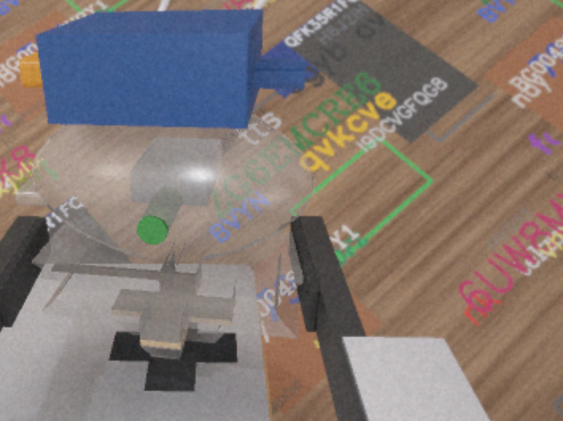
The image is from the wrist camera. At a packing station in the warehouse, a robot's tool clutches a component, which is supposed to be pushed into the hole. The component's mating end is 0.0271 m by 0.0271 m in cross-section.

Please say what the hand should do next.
Turn the component 8° counterclockwise, as seen from its rear end. Then guide it straight in.

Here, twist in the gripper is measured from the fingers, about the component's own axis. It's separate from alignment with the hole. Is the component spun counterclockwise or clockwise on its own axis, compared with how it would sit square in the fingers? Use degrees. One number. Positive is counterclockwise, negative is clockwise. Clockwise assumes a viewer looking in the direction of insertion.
-8

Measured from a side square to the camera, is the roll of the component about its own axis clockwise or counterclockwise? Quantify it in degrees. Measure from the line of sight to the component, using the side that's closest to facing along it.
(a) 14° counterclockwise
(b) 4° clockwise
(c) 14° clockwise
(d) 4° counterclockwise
c

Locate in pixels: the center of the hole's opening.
(174, 346)

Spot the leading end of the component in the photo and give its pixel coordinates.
(175, 330)

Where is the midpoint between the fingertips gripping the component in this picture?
(167, 234)

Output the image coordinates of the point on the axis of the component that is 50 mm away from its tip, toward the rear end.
(164, 122)

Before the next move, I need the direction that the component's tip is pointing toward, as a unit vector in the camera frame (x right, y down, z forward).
[0.04, 0.89, 0.46]

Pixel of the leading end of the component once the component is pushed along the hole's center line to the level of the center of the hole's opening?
(175, 345)

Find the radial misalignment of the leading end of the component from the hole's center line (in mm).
0.5 mm
